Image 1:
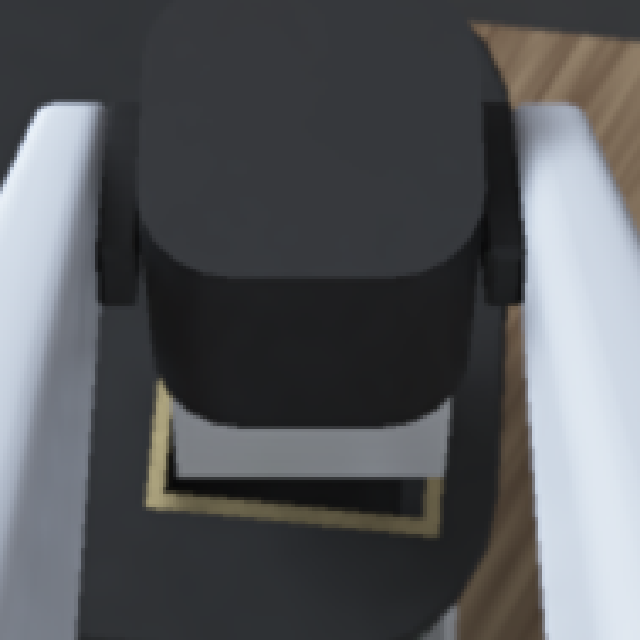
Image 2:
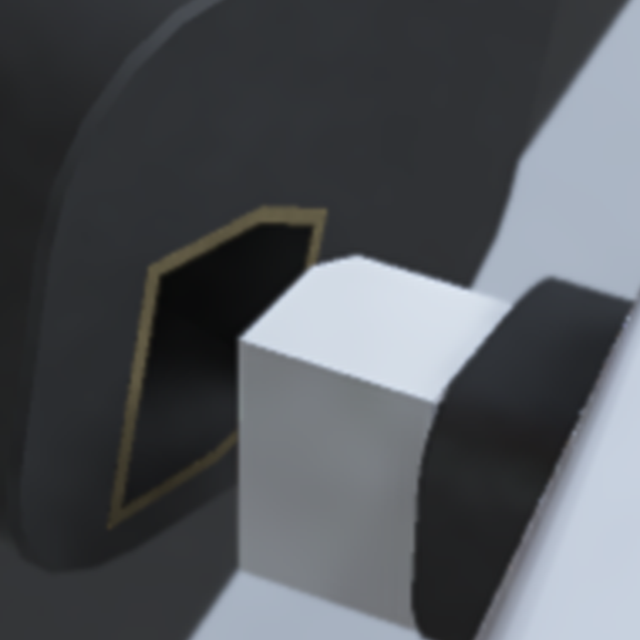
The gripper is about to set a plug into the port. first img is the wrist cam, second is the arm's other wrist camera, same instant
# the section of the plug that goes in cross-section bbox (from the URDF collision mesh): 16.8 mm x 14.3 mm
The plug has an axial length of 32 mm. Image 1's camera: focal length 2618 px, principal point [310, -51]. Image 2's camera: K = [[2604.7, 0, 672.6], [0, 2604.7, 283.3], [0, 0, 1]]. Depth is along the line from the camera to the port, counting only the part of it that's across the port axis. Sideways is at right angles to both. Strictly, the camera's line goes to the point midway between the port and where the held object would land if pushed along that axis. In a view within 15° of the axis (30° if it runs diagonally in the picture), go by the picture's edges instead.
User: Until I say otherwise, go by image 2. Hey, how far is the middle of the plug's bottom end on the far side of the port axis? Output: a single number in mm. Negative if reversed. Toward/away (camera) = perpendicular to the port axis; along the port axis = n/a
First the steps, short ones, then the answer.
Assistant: Image 2: tip at [295, 393], port at [221, 347]
Image 1: tip at [310, 375], port at [302, 395]
Let g be the gap along the axis, d the offset away from image 2's camera, and s the offset downward in image 2
s ≈ 0.0 mm
In image 2 it looks 5.2 mm out along the axis: 0.89 g + 0.46 d = 5.2
In image 1 it looks 1.4 mm out along the axis: 0.27 g + 0.89 d - 0.36 s = 1.4
Solving: g = 6.0 mm, d = -0.2 mm
Answer: -0.2

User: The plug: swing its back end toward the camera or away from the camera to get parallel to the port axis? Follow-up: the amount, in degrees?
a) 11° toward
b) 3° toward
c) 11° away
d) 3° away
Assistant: b

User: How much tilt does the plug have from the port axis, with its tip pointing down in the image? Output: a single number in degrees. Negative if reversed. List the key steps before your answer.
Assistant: Tip at [295, 393]
10 mm back along its center line: [445, 442]
If it were straight, that would be at [426, 474]
The difference has a component of 36.9 px up in the image
At about 17.04 px/mm, that's 36.9 / 17.04 = 2.2 mm
Its back end leans asin(2.2 / 10) = 13° that way, so its tip points down in the image
Answer: 13

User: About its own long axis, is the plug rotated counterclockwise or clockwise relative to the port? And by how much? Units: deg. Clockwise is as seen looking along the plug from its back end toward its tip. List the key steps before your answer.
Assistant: Across its tip, its midline runs from [292, 503] to [298, 277]
Matched to the port, that would run from [288, 507] to [302, 272]
So it's rolled about 4° counterclockwise
Answer: Counterclockwise, 4°
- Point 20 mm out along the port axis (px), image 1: [340, 312]
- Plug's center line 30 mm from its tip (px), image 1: [310, 136]
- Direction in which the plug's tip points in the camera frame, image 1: [0.00, 0.57, 0.82]
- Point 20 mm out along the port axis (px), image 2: [482, 508]
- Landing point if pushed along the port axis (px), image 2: [220, 347]
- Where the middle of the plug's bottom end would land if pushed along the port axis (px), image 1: [300, 398]
